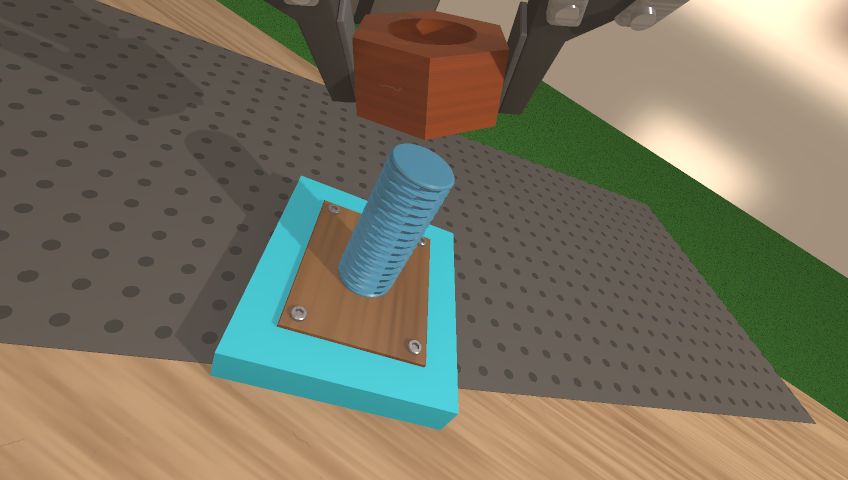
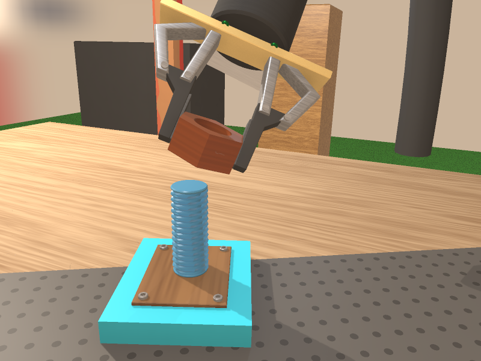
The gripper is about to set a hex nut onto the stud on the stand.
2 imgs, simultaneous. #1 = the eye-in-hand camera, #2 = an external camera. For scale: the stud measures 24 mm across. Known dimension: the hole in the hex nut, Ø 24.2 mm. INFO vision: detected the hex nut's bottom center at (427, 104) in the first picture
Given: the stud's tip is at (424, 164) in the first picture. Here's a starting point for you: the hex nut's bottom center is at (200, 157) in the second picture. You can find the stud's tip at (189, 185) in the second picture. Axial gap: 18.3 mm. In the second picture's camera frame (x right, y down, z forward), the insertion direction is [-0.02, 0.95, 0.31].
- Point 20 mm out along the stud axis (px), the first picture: (452, 111)
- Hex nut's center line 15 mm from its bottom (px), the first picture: (430, 52)
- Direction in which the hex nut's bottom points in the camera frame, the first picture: [-0.07, 0.75, 0.66]
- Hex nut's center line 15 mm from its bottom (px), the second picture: (209, 135)
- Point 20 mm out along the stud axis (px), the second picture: (188, 154)
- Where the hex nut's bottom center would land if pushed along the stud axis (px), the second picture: (200, 186)
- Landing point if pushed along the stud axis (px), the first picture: (403, 154)
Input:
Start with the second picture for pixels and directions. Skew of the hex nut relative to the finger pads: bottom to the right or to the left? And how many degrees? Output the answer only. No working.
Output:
0 deg
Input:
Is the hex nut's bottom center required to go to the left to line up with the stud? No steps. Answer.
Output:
Yes
